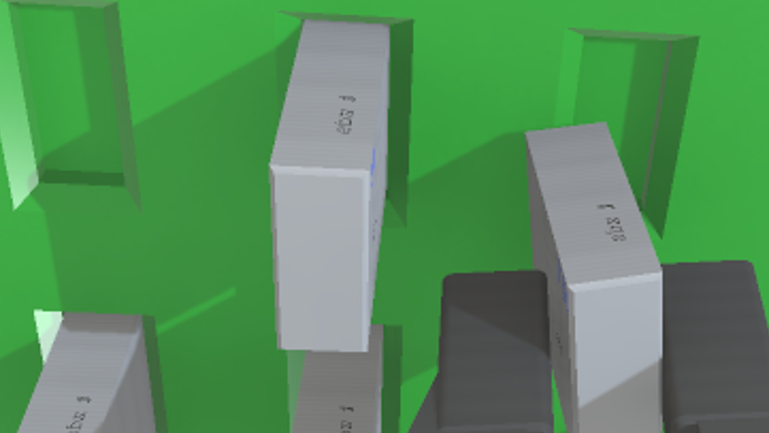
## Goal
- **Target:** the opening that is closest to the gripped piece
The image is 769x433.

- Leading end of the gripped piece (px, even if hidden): (568, 210)
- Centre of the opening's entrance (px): (616, 140)
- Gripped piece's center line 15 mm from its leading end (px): (598, 310)
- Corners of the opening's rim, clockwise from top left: (584, 47), (675, 52), (645, 224), (563, 220)
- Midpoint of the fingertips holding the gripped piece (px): (598, 293)
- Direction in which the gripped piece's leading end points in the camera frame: [-0.16, -0.49, 0.86]
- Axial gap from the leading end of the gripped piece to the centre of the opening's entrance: 1.3 mm
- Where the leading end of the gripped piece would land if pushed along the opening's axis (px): (567, 202)
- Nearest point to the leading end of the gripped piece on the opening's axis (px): (617, 148)

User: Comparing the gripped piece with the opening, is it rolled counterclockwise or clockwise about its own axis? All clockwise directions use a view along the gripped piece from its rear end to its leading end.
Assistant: Counterclockwise

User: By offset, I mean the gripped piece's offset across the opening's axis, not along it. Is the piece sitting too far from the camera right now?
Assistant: Yes

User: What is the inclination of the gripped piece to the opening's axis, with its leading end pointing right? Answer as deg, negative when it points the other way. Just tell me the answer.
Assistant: -8

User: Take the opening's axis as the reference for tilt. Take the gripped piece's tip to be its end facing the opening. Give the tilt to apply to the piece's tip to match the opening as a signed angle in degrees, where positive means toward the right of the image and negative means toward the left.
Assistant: +8°

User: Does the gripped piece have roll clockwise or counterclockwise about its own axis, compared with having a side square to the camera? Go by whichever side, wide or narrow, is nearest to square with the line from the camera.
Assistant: Clockwise

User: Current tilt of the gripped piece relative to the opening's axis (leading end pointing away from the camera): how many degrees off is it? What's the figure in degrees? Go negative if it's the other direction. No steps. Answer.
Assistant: 3

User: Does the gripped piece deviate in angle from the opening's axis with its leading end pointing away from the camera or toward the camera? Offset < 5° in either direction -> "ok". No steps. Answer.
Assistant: ok

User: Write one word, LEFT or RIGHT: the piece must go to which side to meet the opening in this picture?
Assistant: RIGHT
